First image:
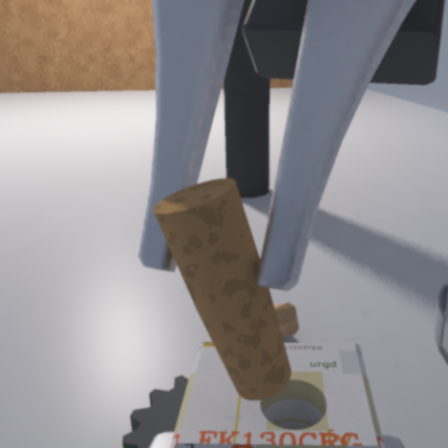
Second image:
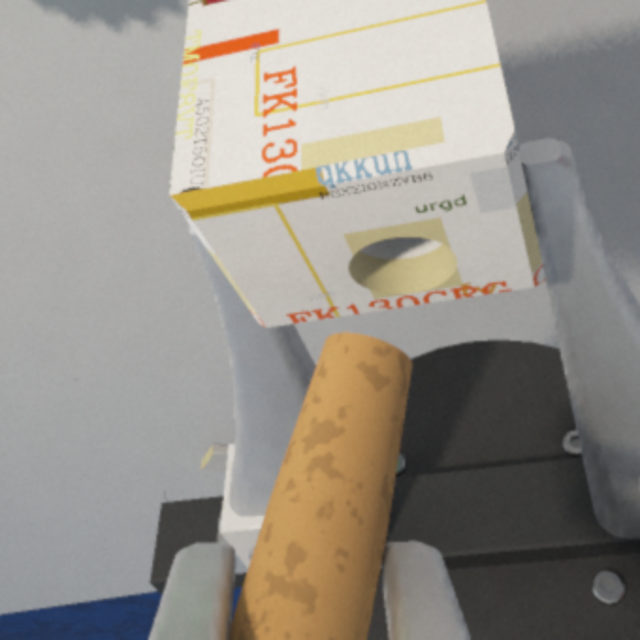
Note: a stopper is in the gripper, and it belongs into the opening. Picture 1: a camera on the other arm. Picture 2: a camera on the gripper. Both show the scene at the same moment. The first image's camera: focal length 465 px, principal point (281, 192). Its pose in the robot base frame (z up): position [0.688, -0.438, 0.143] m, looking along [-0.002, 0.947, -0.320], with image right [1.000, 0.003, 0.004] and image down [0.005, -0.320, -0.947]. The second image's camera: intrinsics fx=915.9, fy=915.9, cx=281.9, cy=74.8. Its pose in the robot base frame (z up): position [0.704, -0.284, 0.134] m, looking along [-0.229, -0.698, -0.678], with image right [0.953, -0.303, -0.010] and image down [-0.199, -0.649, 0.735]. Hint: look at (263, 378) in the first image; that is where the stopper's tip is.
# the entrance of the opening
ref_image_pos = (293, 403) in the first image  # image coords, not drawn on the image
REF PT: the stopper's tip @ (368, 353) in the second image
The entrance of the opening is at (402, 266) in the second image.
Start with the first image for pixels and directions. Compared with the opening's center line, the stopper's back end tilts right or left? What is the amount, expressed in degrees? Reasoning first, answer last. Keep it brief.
Tip at (263, 378)
30 mm back along its center line: (202, 216)
If it were straight, that would be at (263, 209)
The difference has a component of 61.5 px left
At about 6.86 px/mm, that's 61.5 / 6.86 = 9.0 mm
Its back end leans asin(9.0 / 30) = 17° that way, so its tip points right
=> left, 17°
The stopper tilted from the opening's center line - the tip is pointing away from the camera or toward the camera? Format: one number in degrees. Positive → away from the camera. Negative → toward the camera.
0
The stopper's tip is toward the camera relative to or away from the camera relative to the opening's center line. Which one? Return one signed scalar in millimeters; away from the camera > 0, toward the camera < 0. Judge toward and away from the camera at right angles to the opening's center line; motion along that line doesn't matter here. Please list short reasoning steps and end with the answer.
The first image: tip at (263, 378), opening at (293, 403)
The second image: tip at (368, 353), opening at (402, 266)
Let g be the gap along the axis, d the offset away from the first image's camera, and s the offset to the right in the first image
s ≈ -5.2 mm
In the first image it looks 3.5 mm out along the axis: 0.73 g + 0.68 d + 0.03 s = 3.5
In the second image it looks 8.9 mm out along the axis: 0.86 g - 0.51 d - 0.08 s = 8.9
Solving: g = 8.0 mm, d = -3.2 mm
=> -3.2
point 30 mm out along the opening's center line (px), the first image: (297, 249)
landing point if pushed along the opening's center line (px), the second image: (363, 287)
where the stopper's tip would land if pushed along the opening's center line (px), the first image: (263, 416)
